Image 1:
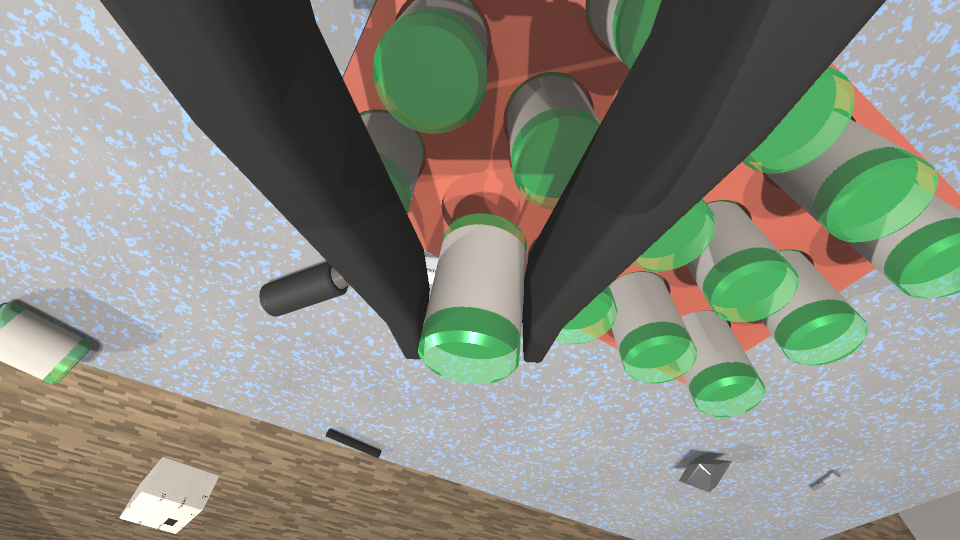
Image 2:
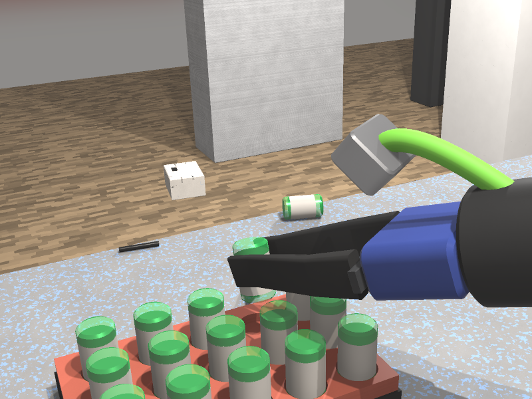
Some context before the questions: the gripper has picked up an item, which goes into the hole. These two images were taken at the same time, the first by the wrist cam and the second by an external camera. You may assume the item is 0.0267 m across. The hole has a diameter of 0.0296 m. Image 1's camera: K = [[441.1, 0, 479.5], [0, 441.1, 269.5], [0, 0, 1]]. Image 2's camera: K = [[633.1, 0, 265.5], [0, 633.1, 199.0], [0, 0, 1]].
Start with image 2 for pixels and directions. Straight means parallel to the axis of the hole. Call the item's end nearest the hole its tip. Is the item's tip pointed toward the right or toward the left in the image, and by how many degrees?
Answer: Toward the right, 7°

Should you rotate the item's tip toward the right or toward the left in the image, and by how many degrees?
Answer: Toward the left, 7°

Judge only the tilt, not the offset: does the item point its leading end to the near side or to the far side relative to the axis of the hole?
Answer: Near side

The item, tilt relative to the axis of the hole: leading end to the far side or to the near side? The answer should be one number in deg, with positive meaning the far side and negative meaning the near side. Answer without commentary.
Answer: -12

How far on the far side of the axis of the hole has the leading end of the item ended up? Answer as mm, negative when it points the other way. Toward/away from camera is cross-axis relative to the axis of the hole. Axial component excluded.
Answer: -3.7

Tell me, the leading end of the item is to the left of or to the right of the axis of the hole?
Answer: Right

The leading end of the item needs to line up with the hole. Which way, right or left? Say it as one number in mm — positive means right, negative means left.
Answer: -2.2
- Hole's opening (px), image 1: [480, 208]
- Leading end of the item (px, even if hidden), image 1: [485, 239]
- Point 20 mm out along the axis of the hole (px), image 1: [480, 238]
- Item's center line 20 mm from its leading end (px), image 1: [478, 288]
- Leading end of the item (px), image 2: [258, 297]
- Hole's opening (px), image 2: [257, 323]
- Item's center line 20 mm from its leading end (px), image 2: [254, 272]
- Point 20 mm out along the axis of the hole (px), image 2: [256, 301]
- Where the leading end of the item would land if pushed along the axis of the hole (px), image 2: [260, 326]
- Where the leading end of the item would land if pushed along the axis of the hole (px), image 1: [485, 199]

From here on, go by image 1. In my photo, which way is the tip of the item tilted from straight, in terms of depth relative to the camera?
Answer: Toward the camera

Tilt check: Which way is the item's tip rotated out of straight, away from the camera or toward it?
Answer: The tip is rotated 12° toward the camera.
